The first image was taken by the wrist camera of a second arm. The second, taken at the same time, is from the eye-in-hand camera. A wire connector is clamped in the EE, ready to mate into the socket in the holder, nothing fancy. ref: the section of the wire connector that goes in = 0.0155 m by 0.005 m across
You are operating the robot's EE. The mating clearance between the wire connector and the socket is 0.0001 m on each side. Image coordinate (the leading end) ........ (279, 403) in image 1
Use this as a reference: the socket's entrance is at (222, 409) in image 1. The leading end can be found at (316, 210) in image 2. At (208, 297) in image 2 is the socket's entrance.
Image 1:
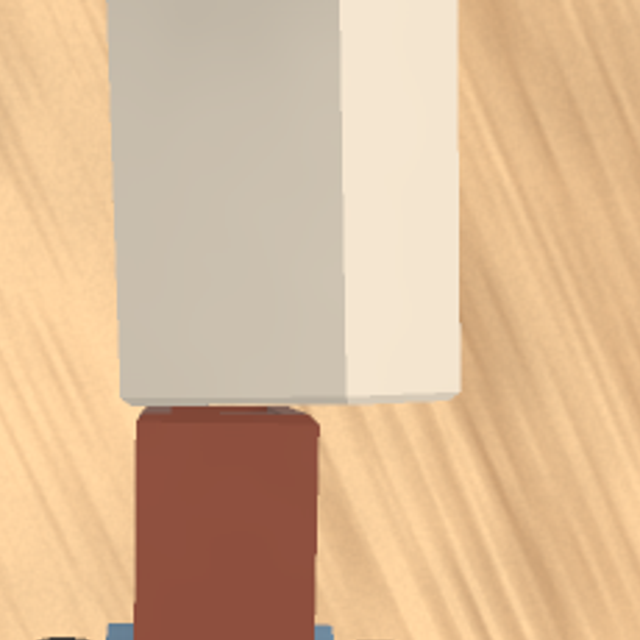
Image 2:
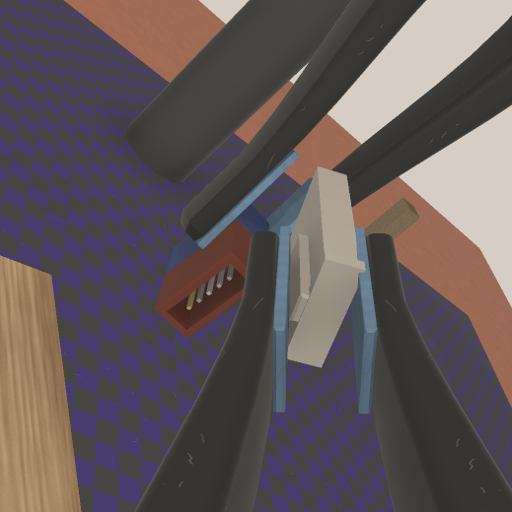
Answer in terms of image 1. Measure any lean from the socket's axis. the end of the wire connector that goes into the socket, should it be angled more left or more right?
left
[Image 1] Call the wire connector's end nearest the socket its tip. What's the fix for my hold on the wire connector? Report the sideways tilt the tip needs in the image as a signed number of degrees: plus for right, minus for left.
-2°
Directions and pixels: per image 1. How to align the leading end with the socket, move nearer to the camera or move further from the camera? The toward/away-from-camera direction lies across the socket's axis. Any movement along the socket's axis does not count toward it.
Further
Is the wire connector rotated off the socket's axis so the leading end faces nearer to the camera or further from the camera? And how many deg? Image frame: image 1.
0°
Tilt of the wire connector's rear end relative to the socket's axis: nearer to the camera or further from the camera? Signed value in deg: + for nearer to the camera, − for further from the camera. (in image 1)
0
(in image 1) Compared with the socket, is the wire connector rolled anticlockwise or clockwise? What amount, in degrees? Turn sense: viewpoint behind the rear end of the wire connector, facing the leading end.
31° anticlockwise
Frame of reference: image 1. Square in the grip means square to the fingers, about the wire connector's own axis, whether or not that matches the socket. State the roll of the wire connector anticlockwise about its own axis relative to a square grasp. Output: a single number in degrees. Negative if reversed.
-18
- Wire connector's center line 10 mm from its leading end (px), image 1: (273, 131)
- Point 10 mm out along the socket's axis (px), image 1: (225, 204)
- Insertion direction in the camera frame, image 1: [-0.01, 0.98, 0.18]
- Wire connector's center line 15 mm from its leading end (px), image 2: (319, 258)
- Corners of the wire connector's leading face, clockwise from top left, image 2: (317, 165), (346, 174), (314, 252), (287, 244)
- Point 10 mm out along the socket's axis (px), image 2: (201, 330)
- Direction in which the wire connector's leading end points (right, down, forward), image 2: [-0.01, -0.53, 0.85]
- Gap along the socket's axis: 0.08 cm
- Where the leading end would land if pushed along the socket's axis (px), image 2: (316, 208)
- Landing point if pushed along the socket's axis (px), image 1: (279, 425)
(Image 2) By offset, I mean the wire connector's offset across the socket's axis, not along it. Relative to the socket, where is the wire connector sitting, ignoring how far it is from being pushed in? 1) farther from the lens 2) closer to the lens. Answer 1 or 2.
2
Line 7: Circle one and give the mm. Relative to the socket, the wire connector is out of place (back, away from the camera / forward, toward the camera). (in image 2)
Forward, toward the camera, 20.2 mm
